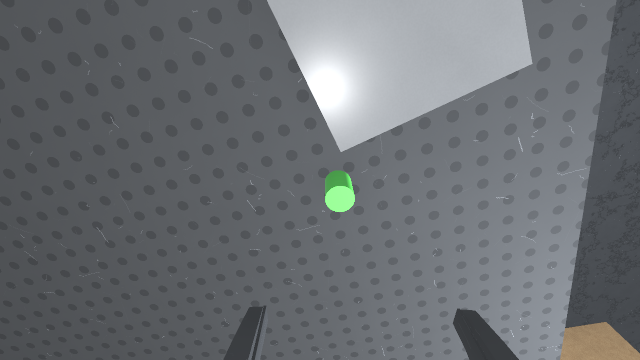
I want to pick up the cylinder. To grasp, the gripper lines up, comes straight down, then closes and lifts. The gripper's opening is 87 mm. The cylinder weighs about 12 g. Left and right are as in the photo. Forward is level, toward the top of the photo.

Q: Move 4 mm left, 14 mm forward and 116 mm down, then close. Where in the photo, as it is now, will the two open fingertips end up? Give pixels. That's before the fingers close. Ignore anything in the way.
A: [286, 181] and [392, 183]

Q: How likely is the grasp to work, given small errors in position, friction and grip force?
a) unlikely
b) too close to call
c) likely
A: c

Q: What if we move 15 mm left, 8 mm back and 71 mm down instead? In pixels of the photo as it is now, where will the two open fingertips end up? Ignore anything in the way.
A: [264, 235] and [387, 237]

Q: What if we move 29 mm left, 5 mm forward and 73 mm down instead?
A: [243, 217] and [368, 219]

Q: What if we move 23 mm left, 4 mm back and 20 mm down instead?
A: [230, 286] and [393, 289]

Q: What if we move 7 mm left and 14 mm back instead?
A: [255, 333] and [434, 336]
